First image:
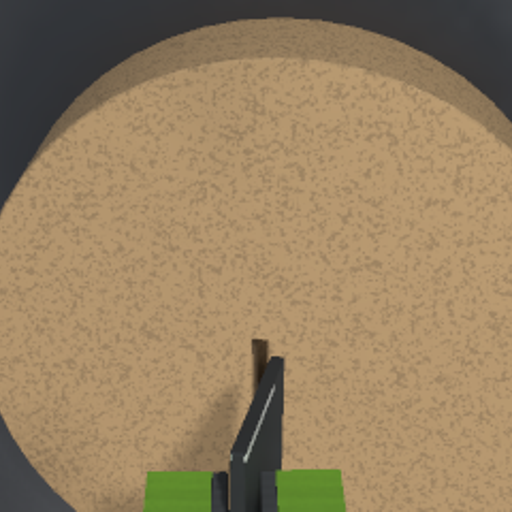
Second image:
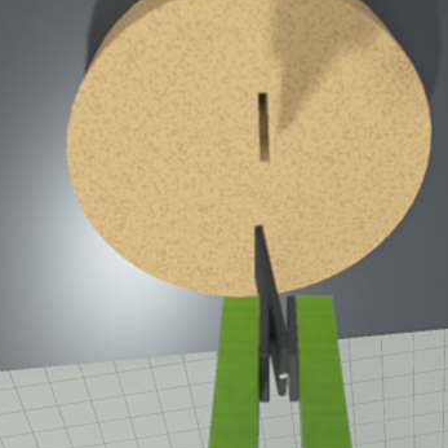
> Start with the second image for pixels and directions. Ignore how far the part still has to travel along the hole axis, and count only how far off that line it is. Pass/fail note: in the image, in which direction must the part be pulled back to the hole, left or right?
Right
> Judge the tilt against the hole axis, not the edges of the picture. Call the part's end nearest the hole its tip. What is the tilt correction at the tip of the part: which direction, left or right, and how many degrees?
Right, 6°
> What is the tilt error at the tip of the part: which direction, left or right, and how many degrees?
Left, 6°
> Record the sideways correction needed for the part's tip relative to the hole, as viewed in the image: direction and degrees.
Right, 6°
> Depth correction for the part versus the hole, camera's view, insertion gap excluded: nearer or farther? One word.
nearer
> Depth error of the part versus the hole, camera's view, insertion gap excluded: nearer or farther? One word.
farther
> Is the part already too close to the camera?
No
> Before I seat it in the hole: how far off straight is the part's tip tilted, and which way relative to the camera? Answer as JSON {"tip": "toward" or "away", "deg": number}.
{"tip": "toward", "deg": 15}
